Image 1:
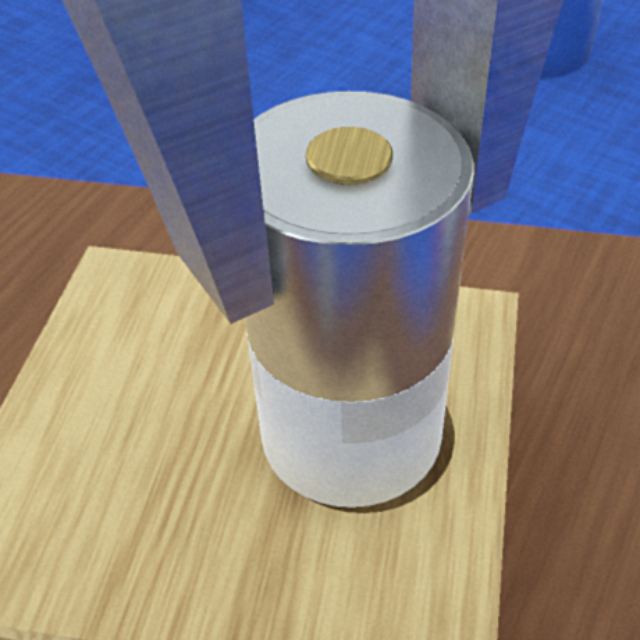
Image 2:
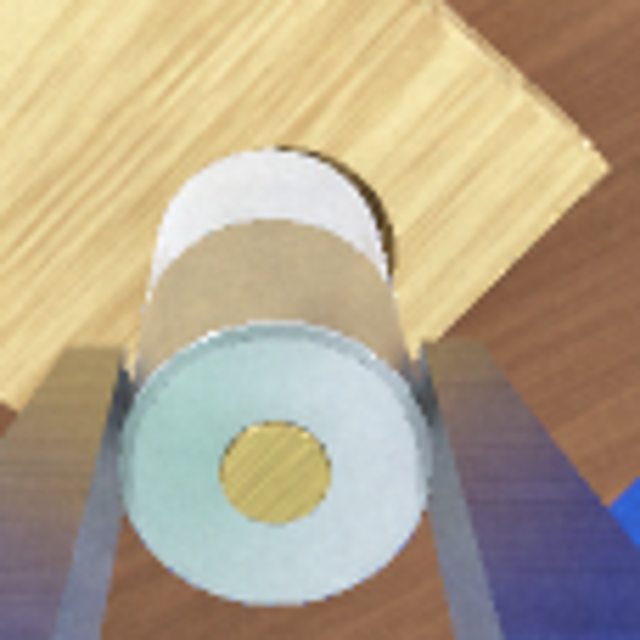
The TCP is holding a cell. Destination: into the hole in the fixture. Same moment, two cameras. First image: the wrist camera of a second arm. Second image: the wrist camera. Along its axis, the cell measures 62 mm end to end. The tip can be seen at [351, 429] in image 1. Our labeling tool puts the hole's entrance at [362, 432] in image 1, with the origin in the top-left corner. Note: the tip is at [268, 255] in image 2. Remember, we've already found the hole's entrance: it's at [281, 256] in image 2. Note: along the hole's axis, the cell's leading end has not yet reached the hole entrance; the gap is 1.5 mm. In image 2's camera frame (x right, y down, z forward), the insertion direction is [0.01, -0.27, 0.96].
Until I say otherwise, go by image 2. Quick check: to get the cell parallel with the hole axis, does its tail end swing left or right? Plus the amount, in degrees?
left, 0.5 degrees

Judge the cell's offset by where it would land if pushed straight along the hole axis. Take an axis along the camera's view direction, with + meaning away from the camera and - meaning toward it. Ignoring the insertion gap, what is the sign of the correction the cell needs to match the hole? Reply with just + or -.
+

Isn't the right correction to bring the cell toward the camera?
No

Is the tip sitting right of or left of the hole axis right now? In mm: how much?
left, 1.9 mm

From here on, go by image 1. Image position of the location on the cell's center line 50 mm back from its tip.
[349, 222]

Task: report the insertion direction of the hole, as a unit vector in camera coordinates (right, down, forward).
[0.01, 0.67, 0.74]

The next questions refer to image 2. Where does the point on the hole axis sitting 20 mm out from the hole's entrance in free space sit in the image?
[283, 310]

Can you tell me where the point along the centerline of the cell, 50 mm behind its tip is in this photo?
[273, 418]

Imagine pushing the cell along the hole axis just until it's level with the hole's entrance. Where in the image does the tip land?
[268, 252]

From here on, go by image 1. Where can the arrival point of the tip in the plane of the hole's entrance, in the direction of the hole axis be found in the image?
[351, 434]

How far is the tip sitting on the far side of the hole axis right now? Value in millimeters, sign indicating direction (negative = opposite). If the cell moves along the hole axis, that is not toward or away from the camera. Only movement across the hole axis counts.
-0.4
